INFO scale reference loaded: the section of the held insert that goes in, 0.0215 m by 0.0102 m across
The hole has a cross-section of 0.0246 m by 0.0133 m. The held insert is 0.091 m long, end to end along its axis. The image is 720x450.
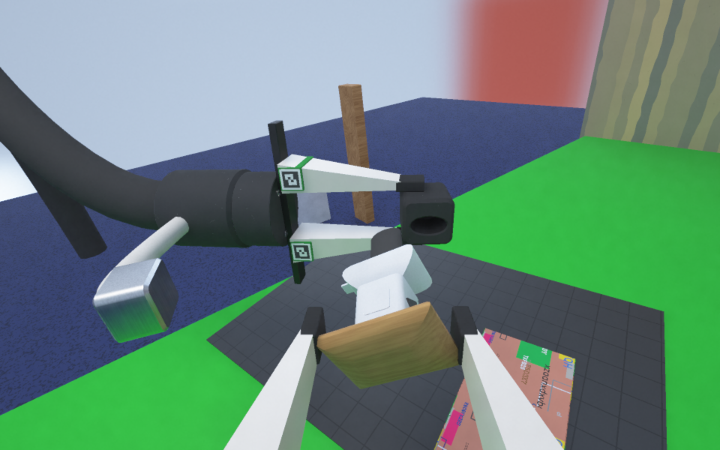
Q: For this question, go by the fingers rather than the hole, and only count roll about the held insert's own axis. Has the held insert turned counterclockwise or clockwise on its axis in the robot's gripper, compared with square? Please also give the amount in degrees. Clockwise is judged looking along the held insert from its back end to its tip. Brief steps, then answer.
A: Across its tip, its midline runs from (372, 240) to (399, 230)
Square in the fingers, that would run from (370, 235) to (401, 235)
So it's rolled about 25° counterclockwise
So: 25° counterclockwise

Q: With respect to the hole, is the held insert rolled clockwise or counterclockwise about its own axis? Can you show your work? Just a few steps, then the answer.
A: Across its tip, its midline runs from (372, 240) to (399, 230)
Matched to the hole, that would run from (370, 235) to (401, 235)
So it's rolled about 25° counterclockwise
So: Counterclockwise

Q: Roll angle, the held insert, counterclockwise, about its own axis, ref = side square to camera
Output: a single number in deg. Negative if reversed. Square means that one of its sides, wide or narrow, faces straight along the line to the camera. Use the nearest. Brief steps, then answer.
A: Across its tip, its midline runs from (372, 240) to (399, 230)
Square to the camera, that would run from (370, 236) to (401, 235)
So it's rolled about 25° counterclockwise
So: 25

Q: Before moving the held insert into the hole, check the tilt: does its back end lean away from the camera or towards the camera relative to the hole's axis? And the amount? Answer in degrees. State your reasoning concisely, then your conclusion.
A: If it were straight, the held insert would be seen about 27° from end-on
It's seen about 38° from end-on
Its back end leans 38 - 27 = 11° away from the camera, so its tip points towards the camera
So: 11° away

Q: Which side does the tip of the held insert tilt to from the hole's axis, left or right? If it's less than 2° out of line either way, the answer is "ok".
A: ok

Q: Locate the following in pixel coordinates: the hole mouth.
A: (428, 225)

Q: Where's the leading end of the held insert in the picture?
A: (385, 235)

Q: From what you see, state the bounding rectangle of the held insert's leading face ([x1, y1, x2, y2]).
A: [371, 227, 400, 243]

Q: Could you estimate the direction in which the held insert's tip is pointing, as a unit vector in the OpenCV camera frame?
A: [0.04, -0.59, 0.81]

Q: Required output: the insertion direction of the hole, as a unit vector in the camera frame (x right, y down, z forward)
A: [0.06, -0.43, 0.90]

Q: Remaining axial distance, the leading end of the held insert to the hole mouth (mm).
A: 11.1 mm

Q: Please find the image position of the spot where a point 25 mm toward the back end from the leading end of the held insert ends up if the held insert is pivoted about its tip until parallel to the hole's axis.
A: (386, 255)

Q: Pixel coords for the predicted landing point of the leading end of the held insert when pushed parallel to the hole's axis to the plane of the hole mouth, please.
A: (385, 228)
